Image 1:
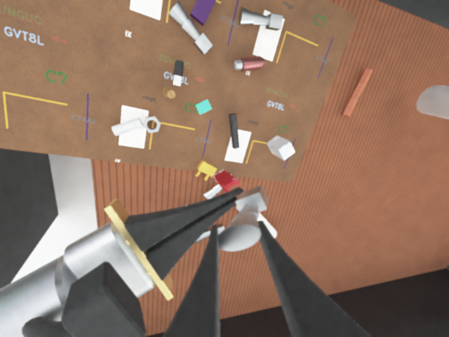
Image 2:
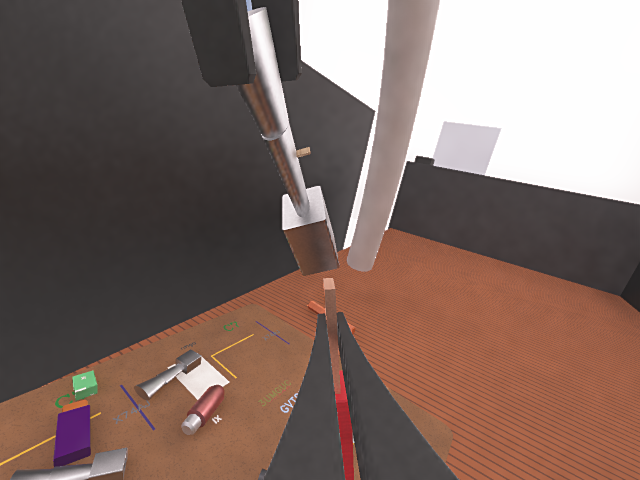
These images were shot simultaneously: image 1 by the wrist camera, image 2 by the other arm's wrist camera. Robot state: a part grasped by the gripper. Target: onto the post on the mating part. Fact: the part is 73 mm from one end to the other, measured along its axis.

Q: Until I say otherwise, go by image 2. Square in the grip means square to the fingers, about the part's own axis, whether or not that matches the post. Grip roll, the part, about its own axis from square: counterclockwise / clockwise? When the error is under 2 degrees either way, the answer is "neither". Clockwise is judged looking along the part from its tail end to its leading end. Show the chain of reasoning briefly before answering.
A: Across its leading end, its midline runs from (301, 257) to (336, 249)
Square in the fingers, that would run from (302, 253) to (336, 253)
So it's rolled about 20° counterclockwise
Answer: counterclockwise
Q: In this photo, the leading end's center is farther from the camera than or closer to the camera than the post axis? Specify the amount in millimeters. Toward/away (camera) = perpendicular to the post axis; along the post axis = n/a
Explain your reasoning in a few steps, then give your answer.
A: Image 2: leading end at (318, 253), post at (328, 283)
Image 1: leading end at (254, 196), post at (246, 199)
Let g be the gap along the axis, d the offset away from image 2's camera, and s the offset to the right in image 2
s ≈ -3.1 mm
In image 2 it looks 11.4 mm out along the axis: 0.91 g + 0.42 d + 0.01 s = 11.4
In image 1 it looks -6.3 mm across the axis (down is positive): -0.93 d + 0.37 s = -6.3
Solving: g = 10.0 mm, d = 5.5 mm
Answer: farther, 5.5 mm
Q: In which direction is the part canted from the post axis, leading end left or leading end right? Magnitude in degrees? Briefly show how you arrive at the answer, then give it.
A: Leading end at (318, 253)
50 mm back along its center line: (273, 123)
If it were straight, that would be at (309, 108)
The difference has a component of 31.2 px left
At about 3.38 px/mm, that's 31.2 / 3.38 = 9.2 mm
Its tail end leans asin(9.2 / 50) = 11° that way, so its leading end points right
Answer: right, 11 degrees
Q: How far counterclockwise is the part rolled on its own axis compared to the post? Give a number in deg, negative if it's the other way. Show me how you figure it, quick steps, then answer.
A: Across its leading end, its midline runs from (301, 257) to (336, 249)
Matched to the post, that would run from (301, 257) to (336, 248)
So it's rolled about 1° clockwise
Answer: -1
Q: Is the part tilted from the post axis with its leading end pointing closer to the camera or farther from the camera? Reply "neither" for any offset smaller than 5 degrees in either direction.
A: farther
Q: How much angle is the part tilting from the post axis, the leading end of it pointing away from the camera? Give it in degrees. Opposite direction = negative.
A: 26
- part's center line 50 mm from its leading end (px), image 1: (244, 220)
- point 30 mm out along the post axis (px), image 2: (324, 202)
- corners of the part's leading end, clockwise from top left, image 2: (300, 240), (333, 232), (340, 268), (302, 277)
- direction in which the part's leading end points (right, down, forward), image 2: [0.25, 0.71, 0.66]
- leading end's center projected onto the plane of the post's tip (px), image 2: (320, 277)
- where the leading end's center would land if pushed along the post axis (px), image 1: (250, 193)
